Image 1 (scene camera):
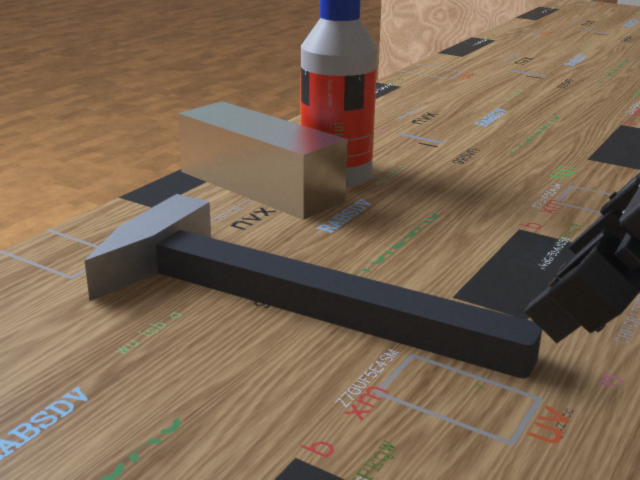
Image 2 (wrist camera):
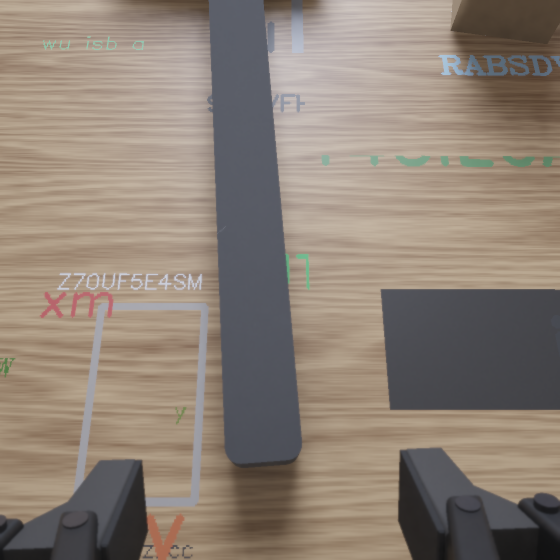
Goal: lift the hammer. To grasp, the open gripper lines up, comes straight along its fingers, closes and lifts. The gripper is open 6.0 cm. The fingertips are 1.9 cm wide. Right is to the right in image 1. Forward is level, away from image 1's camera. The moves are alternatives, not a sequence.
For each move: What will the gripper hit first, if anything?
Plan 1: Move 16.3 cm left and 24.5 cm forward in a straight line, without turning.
The steel block
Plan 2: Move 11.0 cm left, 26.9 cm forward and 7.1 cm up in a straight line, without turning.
The bottle
